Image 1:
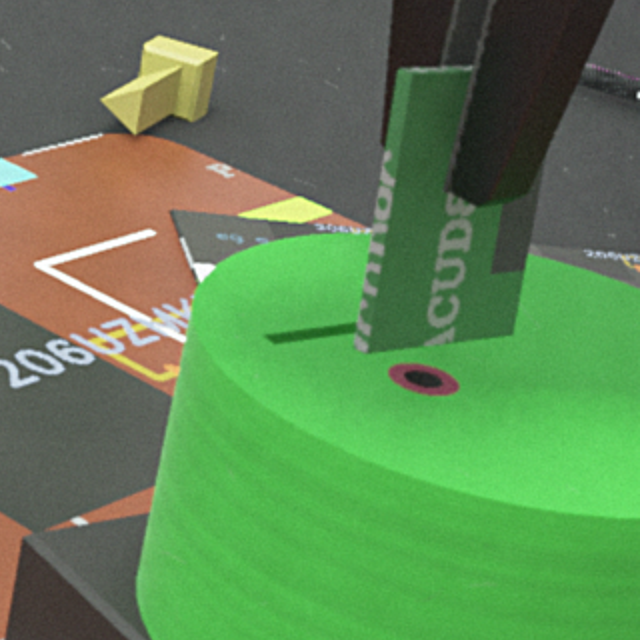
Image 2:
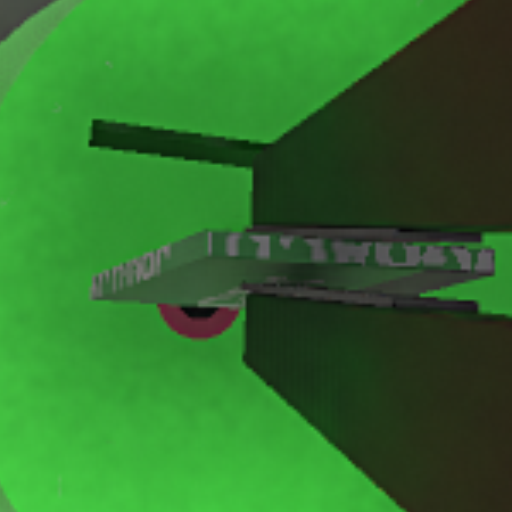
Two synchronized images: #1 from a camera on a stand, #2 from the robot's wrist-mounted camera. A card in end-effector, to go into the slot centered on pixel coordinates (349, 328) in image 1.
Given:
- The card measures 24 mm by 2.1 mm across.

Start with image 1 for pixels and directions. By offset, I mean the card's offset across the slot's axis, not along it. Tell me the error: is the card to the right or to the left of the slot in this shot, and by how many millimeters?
To the right, 9.9 millimeters
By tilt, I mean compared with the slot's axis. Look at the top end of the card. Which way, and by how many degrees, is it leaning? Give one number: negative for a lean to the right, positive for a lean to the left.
+4.0°
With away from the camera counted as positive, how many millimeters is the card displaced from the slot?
-9.3 mm
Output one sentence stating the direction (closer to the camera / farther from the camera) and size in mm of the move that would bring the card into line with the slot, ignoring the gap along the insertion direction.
Move it 9.3 mm farther from the camera.
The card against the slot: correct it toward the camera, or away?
away
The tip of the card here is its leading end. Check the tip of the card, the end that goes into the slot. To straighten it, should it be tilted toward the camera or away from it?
Away from it
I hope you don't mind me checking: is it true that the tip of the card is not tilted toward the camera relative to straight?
No
